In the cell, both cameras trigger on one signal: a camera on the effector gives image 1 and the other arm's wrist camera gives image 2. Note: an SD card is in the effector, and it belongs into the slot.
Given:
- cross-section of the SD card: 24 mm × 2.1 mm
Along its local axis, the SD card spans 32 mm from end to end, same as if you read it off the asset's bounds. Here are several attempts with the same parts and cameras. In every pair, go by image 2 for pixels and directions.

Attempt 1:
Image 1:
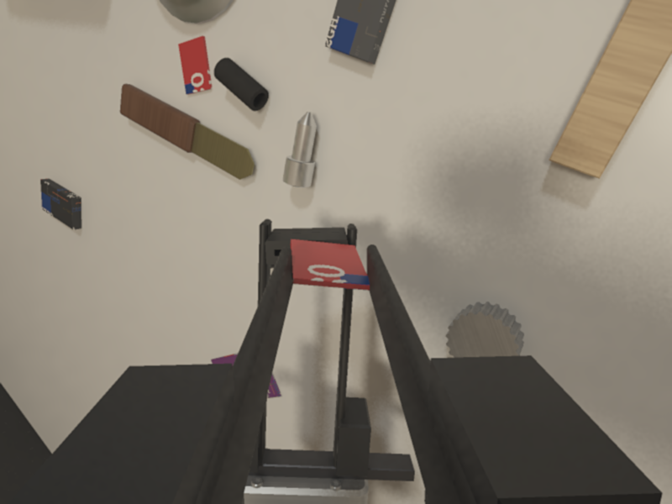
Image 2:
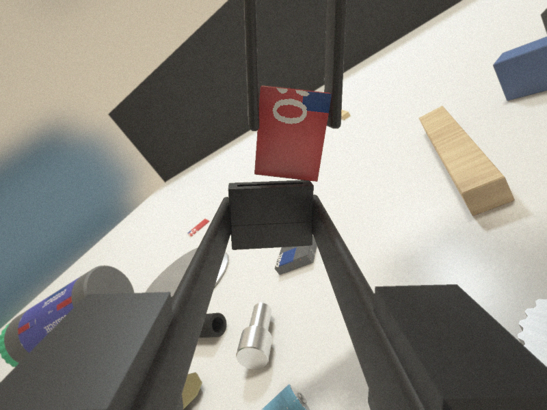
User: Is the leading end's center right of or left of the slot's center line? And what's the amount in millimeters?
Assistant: 5.8 mm right
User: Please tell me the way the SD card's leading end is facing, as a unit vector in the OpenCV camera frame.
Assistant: [-0.09, 0.89, 0.45]

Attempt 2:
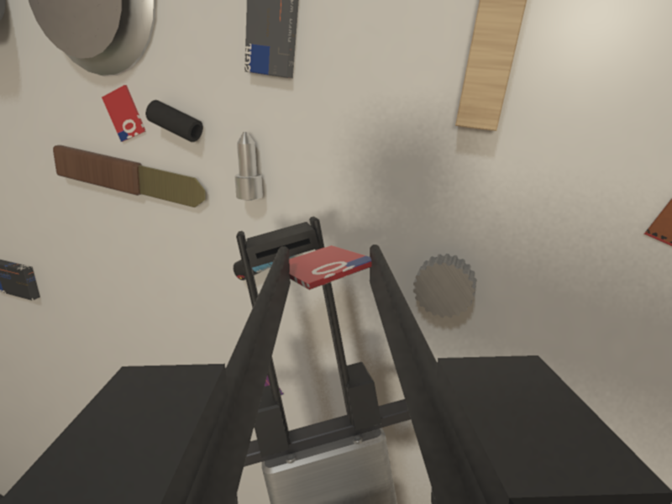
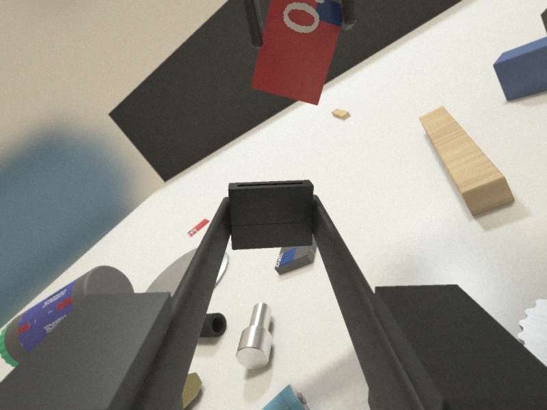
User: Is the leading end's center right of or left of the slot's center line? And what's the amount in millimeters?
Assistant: 5.5 mm right
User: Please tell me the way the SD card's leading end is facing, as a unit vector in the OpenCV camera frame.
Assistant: [-0.25, 0.92, 0.30]

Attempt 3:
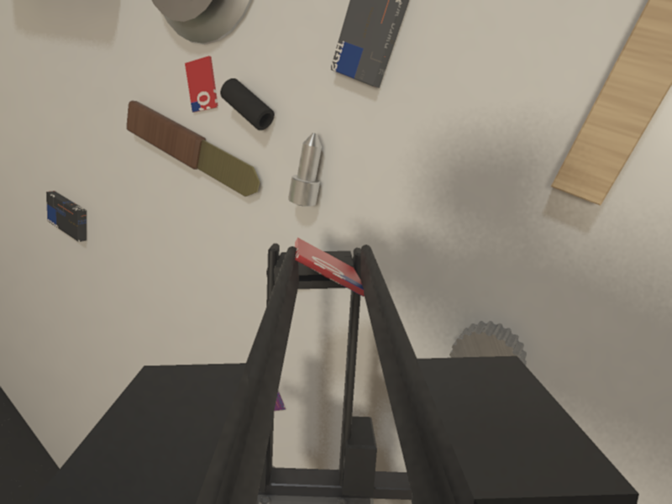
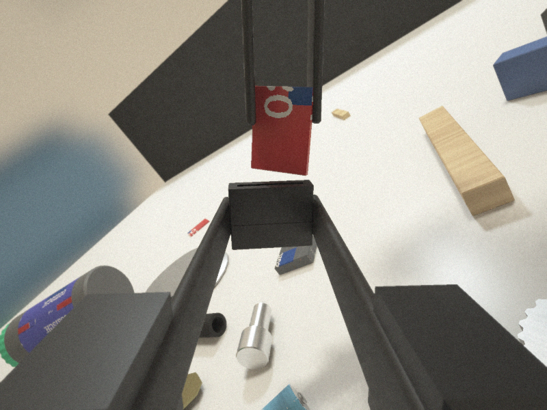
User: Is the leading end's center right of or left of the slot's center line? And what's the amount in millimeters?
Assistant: 3.1 mm right
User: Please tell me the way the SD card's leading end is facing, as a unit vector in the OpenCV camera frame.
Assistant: [-0.06, 0.96, 0.26]

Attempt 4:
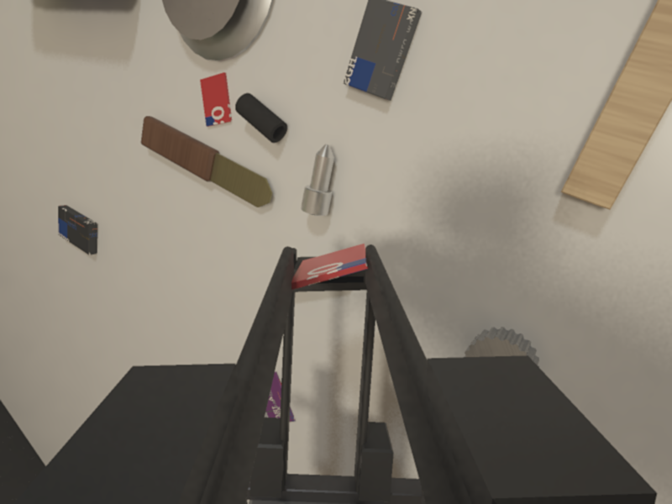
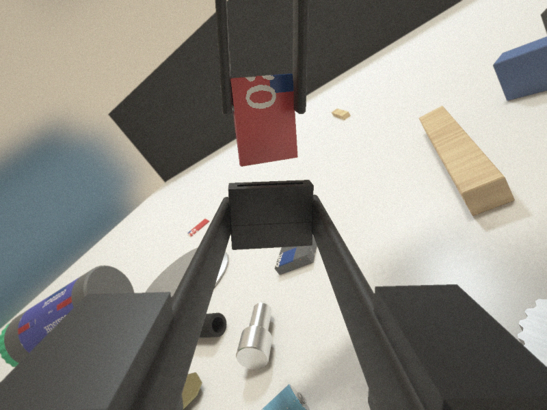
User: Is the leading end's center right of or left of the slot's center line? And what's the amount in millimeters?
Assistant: 0.2 mm left
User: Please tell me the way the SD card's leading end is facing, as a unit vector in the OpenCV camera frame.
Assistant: [0.09, 0.94, 0.32]

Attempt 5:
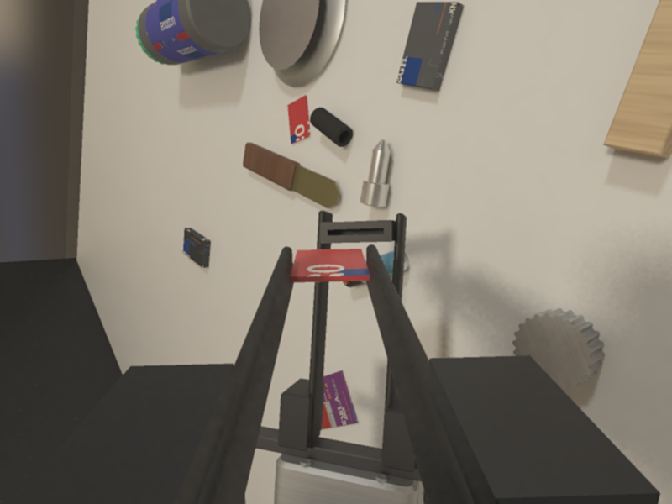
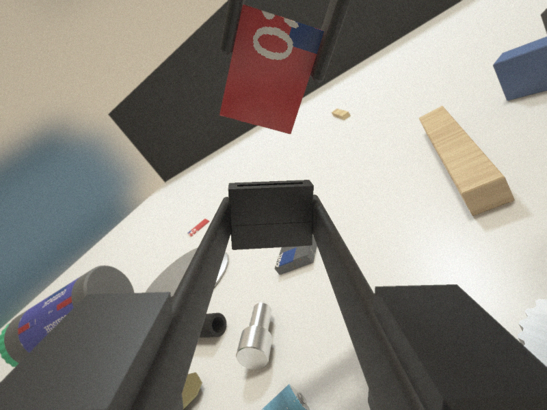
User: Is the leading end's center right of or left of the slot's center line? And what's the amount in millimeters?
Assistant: 4.6 mm left
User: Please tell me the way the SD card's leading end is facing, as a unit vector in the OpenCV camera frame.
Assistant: [-0.28, 0.84, 0.47]

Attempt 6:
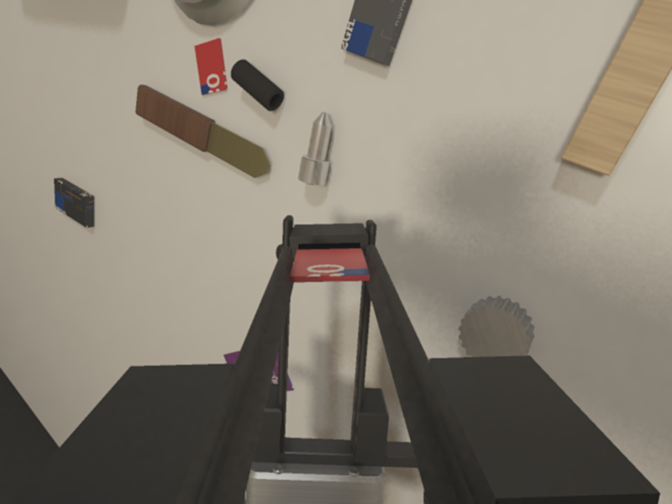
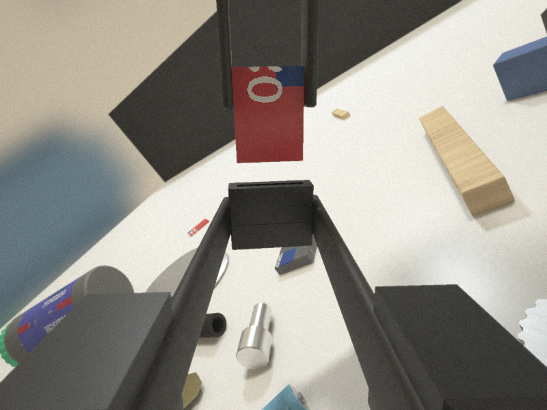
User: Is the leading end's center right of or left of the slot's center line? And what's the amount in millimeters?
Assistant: 0.0 mm
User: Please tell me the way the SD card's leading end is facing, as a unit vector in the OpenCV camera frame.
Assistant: [0.02, 0.95, 0.32]
